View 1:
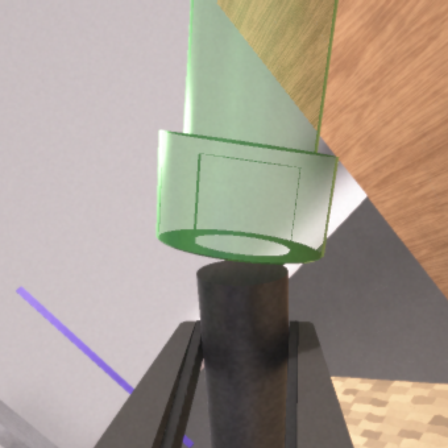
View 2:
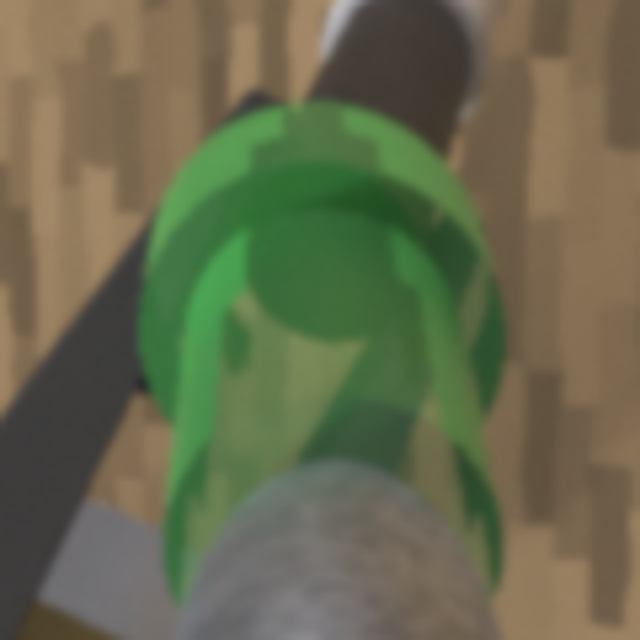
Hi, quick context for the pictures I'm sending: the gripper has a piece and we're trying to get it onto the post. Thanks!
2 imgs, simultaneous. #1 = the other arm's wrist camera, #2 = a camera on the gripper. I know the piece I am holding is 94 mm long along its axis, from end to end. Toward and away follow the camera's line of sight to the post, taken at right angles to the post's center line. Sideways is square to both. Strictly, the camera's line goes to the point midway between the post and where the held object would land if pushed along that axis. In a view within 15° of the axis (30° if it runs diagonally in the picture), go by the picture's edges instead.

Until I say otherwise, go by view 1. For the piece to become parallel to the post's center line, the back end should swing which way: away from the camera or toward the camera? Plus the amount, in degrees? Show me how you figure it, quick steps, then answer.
If it were straight, the piece would be seen about 76° from end-on
It's seen about 80° from end-on
Its back end leans 80 - 76 = 4° away from the camera, so its leading end points toward the camera
Final answer: toward, 4°

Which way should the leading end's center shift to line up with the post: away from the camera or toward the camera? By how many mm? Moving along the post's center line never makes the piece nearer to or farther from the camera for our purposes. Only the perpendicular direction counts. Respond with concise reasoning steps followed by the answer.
View 1: leading end at [242, 244], post at [242, 271]
View 2: leading end at [322, 274], post at [328, 254]
Let g be the gap along the axis, d the offset away from view 1's camera, and s the offset to the right in view 1
s ≈ 0.1 mm
In view 1 it looks 4.0 mm out along the axis: 0.96 g + 0.29 d = 4.0
In view 2 it looks 1.5 mm out along the axis: 0.34 g - 0.94 d - 0.02 s = 1.5
Solving: g = 4.2 mm, d = -0.1 mm
Final answer: away, 0.1 mm
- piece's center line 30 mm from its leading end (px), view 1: [264, 17]
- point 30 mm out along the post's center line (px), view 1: [233, 48]
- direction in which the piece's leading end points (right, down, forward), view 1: [-0.14, 0.94, 0.31]
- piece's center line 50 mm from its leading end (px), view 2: [338, 594]
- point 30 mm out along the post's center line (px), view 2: [268, 409]
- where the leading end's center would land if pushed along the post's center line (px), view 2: [330, 255]
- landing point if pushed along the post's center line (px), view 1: [243, 271]
